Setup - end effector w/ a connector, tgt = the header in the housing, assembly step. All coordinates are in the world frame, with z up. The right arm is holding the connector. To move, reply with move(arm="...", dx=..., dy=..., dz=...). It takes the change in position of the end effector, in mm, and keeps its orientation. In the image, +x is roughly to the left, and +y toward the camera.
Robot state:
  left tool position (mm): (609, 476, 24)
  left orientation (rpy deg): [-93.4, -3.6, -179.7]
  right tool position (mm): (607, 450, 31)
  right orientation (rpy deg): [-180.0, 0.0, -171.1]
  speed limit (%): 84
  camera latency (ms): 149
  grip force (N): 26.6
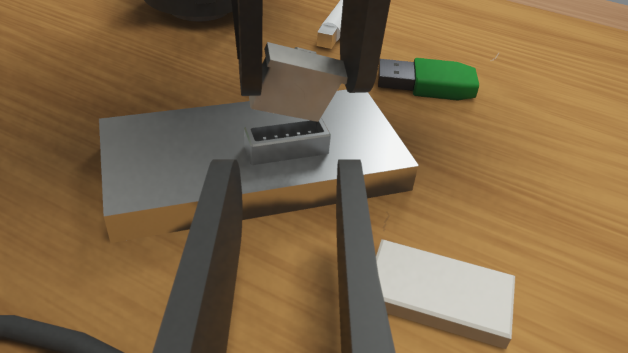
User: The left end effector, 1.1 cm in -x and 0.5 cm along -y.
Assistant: move(arm="left", dx=-11, dy=-5, dz=0)
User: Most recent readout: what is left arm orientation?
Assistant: [-93.4, -3.6, -179.7]
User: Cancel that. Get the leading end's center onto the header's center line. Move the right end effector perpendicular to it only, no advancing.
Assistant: move(arm="right", dx=-1, dy=-1, dz=0)
